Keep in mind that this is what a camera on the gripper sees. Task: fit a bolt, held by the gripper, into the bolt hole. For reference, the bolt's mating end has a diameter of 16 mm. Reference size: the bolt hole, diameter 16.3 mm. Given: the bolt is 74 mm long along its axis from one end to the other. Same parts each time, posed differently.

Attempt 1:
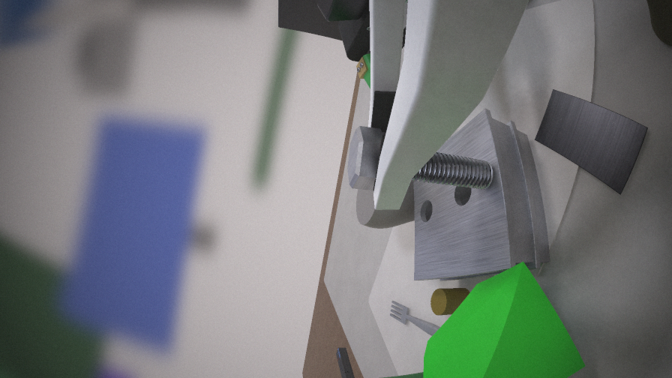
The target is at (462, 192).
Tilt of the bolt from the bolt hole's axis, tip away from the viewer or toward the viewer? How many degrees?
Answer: Toward, 5°

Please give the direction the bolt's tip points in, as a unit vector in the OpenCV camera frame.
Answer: [0.99, 0.10, 0.12]

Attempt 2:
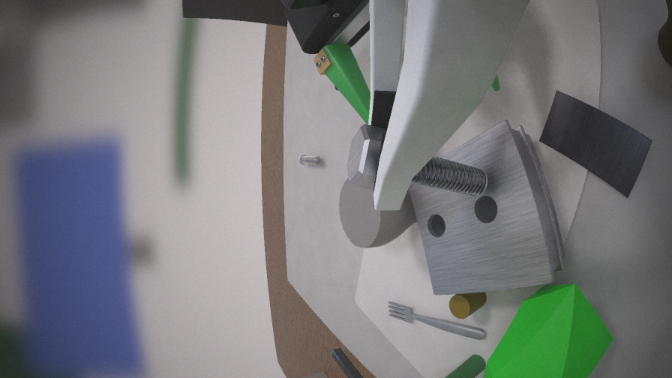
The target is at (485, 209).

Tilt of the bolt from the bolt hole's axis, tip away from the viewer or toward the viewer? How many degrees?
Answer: Toward, 15°

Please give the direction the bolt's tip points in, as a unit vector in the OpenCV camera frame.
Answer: [0.96, 0.17, 0.21]

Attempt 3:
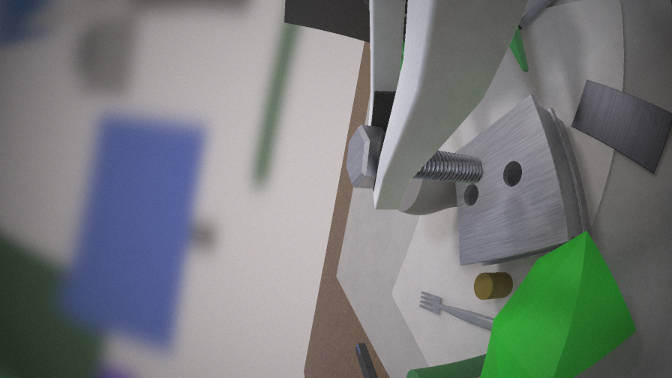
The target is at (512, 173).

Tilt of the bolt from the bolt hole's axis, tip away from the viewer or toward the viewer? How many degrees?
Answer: Away, 4°

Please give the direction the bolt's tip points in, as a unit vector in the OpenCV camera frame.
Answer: [0.96, 0.06, 0.26]

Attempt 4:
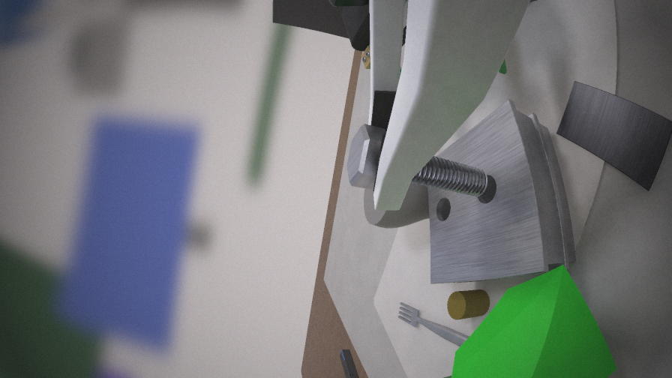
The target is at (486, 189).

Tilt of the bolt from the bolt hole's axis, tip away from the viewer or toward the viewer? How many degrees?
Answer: Toward, 1°

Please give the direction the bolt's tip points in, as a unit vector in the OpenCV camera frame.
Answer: [0.96, 0.17, 0.21]

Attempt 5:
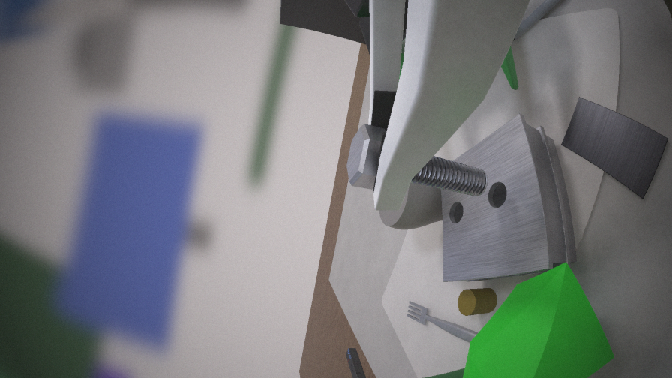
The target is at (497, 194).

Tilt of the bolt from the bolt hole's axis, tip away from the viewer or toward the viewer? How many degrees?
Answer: Toward, 1°

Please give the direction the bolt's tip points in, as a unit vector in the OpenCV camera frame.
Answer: [0.96, 0.17, 0.21]

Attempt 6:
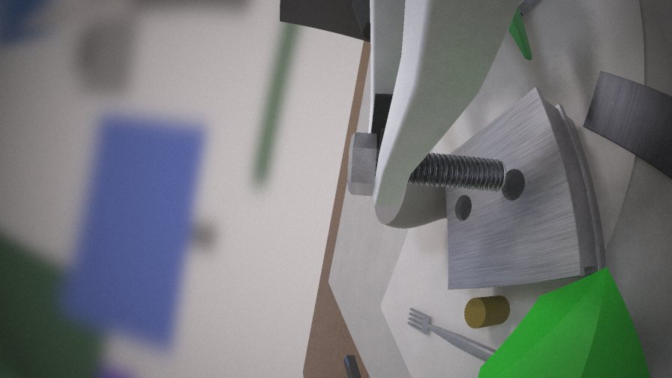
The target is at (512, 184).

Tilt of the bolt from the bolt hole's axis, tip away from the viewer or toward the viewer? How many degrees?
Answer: Toward, 17°

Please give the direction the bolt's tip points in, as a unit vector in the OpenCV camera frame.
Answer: [0.99, 0.07, -0.11]

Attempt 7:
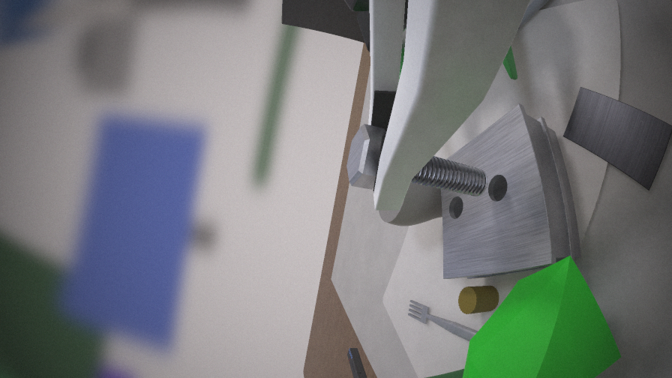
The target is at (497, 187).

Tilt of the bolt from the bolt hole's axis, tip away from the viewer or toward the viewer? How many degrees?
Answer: 0°

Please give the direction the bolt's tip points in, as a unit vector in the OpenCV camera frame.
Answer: [0.96, 0.17, 0.21]

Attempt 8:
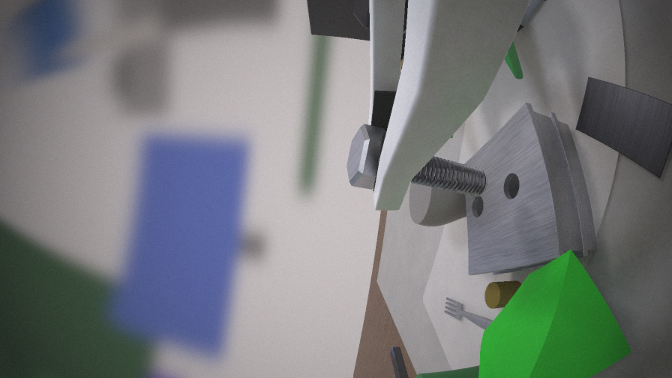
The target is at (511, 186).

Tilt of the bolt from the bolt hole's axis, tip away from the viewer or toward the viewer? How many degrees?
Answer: Away, 10°

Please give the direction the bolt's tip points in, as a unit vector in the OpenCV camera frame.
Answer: [0.96, 0.17, 0.21]
